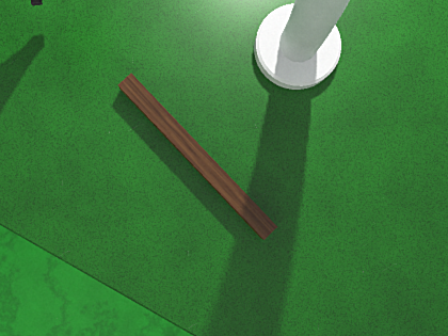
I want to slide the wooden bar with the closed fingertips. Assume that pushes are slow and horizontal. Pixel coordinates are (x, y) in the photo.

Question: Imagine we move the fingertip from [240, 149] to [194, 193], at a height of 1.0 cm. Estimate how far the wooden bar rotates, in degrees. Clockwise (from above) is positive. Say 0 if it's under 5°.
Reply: 23
